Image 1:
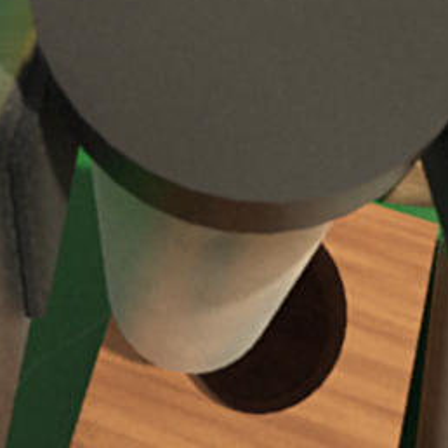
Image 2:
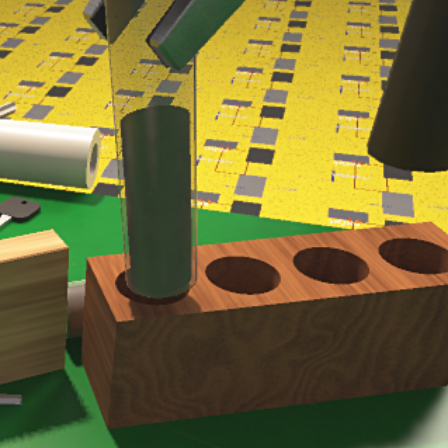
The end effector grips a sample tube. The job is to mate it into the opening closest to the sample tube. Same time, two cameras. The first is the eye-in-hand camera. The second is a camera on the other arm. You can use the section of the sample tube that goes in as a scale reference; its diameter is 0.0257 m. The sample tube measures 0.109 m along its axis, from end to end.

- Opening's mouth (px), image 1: [256, 307]
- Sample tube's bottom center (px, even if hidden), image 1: [191, 277]
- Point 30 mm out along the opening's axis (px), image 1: [256, 298]
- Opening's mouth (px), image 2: [152, 284]
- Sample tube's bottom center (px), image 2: [161, 281]
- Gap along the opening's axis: 7.9 mm
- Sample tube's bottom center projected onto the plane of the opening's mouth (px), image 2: [159, 299]
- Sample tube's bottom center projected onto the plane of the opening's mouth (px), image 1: [194, 280]

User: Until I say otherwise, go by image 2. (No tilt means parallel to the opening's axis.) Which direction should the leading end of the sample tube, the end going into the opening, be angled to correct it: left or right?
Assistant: left

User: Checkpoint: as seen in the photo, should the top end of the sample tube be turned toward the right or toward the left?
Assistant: right

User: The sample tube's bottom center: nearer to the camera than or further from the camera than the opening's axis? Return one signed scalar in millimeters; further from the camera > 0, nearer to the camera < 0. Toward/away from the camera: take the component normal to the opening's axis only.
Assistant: -10.0

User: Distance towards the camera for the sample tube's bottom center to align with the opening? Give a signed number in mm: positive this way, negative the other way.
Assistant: -10.0

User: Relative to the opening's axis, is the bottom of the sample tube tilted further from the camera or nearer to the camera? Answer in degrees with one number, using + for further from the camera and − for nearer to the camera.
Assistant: -0.1

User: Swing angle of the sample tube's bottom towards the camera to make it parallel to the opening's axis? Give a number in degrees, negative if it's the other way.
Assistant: -0.1
